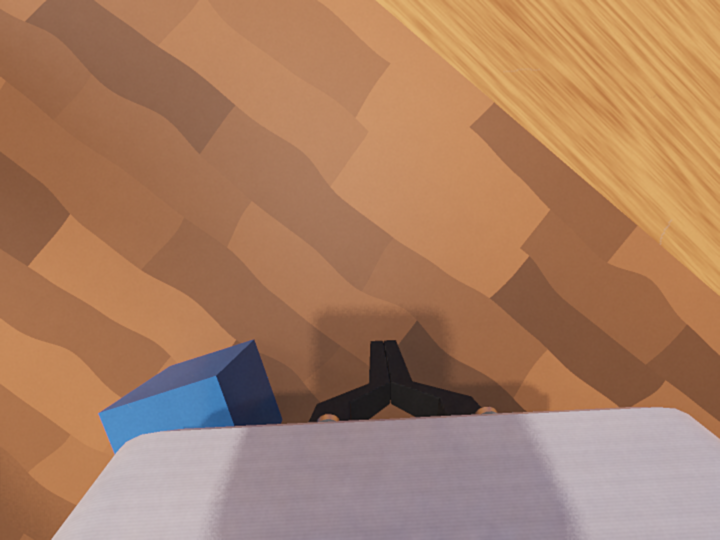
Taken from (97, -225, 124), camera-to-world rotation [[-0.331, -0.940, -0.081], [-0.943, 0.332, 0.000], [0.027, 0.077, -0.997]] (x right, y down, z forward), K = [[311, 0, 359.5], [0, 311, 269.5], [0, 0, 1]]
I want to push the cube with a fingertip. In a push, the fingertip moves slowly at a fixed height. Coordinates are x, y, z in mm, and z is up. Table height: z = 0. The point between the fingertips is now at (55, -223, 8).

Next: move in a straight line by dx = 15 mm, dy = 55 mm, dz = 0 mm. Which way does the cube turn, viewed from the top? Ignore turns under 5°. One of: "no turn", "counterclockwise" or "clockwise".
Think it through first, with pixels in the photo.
The push goes from (383, 350) to (233, 364).
In the photo, it goes mostly left.
The center of mass is at (206, 416). Projected to the push's height, it's at (218, 403).
The push's line passes above the center of mass.
Pushing left, above the center of mass, turns it counterclockwise.
Answer: counterclockwise
